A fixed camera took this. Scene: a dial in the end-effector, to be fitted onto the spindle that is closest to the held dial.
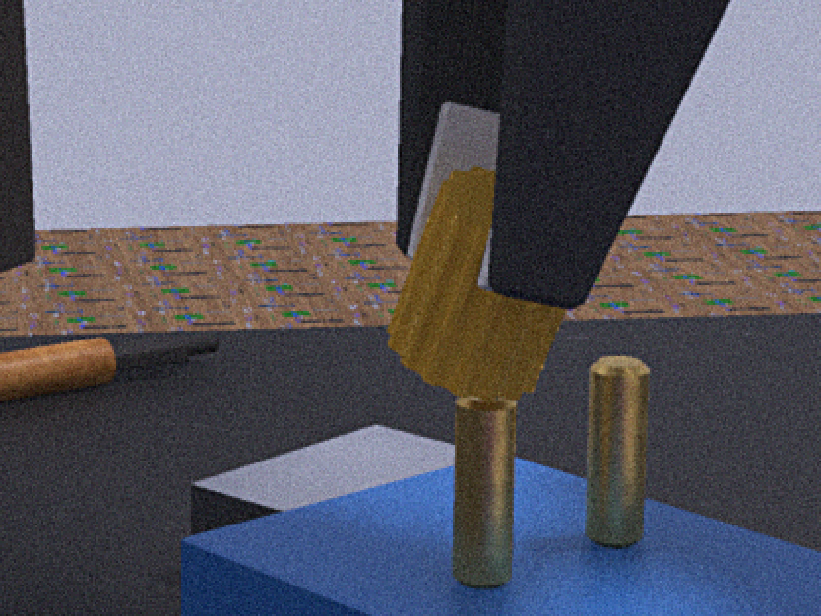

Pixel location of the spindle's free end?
[486, 395]
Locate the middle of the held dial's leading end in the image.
[461, 356]
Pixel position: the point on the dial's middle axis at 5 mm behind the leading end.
[473, 324]
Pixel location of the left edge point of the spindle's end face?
[463, 394]
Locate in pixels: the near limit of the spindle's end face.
[486, 401]
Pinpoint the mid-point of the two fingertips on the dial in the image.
[483, 281]
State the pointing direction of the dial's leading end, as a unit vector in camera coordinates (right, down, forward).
[-0.25, 0.84, 0.48]
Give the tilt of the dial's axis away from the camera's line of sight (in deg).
61.0
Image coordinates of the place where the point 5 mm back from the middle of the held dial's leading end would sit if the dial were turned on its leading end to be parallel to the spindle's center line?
[462, 318]
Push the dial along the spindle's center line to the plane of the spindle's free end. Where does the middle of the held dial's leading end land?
[460, 395]
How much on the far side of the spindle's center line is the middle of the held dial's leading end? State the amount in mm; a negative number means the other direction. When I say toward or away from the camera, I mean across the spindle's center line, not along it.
-1
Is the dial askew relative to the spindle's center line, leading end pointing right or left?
Left
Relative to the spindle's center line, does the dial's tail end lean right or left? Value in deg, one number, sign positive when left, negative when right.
-17.4
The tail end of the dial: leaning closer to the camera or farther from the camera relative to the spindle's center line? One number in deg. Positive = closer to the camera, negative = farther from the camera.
+15.4
